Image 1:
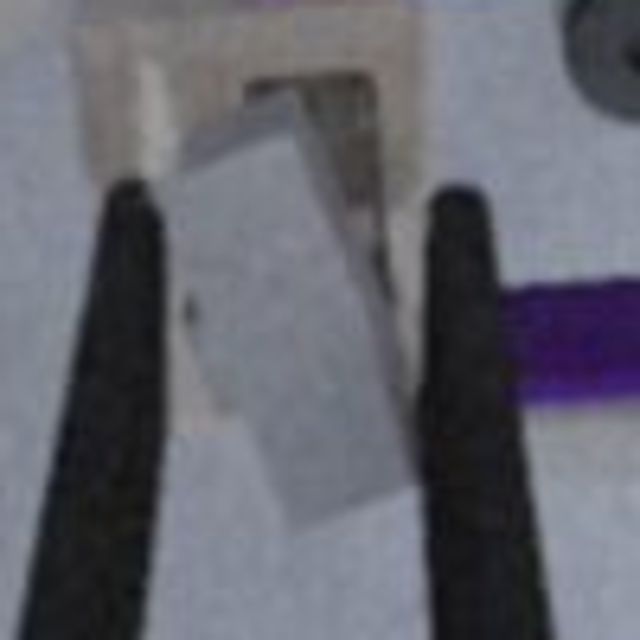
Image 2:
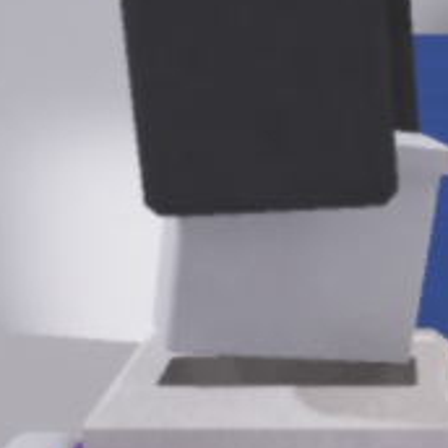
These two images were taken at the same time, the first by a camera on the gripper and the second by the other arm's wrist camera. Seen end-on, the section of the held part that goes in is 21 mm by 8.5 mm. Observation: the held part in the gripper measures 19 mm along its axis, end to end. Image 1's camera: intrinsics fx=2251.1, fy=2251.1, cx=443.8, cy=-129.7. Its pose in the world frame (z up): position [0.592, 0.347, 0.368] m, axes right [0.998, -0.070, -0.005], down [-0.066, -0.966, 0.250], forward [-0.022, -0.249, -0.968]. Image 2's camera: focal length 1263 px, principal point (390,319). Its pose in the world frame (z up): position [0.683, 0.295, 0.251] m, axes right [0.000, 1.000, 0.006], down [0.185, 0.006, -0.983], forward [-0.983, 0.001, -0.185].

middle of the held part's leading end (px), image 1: (296,250)
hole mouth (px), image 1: (321,223)
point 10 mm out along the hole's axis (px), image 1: (323,287)
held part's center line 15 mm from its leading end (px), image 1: (292,317)
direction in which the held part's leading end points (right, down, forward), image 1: [-0.05, -0.10, 0.99]
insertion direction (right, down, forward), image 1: [-0.07, -0.25, 0.97]
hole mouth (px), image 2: (290,371)
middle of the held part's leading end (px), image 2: (280,344)
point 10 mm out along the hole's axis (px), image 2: (287,254)
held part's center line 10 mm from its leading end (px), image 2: (295,230)
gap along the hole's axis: 1.8 mm
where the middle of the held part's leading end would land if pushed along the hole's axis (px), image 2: (280,364)
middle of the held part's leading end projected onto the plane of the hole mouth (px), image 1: (296,239)

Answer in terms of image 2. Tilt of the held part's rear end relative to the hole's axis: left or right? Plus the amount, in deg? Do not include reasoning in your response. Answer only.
right, 9°

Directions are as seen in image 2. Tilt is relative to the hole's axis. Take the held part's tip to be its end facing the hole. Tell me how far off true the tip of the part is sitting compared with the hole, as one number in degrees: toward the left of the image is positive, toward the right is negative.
9°

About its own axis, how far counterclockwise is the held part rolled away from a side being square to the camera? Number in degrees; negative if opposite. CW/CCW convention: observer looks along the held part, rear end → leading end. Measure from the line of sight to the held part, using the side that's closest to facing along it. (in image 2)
15

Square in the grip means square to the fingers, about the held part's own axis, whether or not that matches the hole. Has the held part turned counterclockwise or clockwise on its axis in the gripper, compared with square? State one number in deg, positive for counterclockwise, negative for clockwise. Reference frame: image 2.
23

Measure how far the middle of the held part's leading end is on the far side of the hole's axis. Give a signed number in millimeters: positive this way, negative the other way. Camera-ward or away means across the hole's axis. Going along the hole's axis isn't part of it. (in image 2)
1.8

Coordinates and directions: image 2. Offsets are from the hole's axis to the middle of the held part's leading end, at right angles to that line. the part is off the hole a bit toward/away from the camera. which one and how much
away, 1.8 mm

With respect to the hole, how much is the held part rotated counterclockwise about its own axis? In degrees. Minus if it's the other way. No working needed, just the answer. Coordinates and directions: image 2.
17
